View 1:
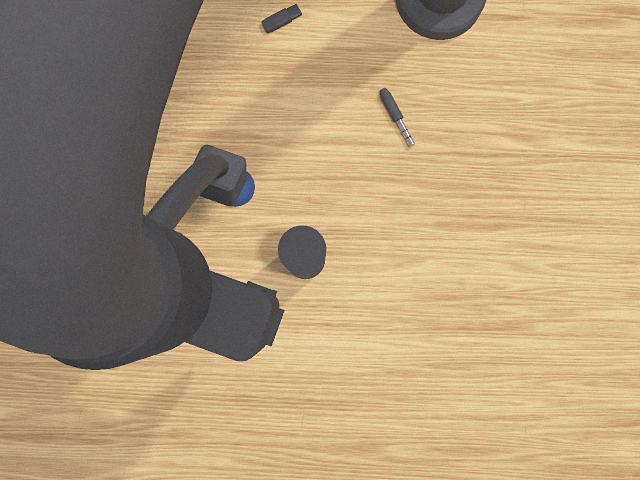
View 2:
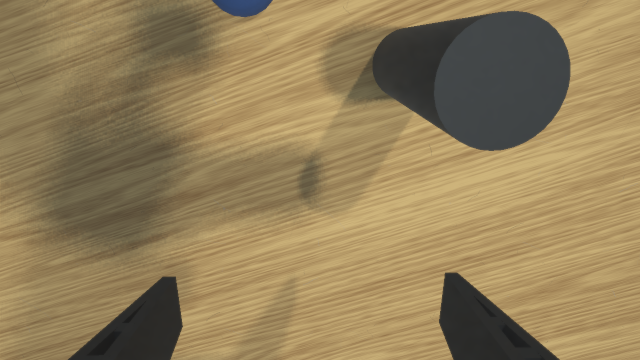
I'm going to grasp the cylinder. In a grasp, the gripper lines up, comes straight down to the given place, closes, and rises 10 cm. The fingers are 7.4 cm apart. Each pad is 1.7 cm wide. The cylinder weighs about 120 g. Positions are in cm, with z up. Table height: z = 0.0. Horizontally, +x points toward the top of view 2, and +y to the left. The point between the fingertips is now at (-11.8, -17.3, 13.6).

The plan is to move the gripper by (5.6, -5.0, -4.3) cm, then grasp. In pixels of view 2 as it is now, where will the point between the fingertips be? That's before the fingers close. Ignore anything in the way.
(455, 82)

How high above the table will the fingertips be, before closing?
9.3 cm

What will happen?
It's held firmly, and lifts cleanly.

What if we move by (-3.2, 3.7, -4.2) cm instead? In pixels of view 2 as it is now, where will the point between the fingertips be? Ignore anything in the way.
(222, 303)

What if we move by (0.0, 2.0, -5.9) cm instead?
(264, 214)

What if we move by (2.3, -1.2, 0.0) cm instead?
(355, 226)

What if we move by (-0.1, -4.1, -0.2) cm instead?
(451, 297)

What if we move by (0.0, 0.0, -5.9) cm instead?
(311, 214)
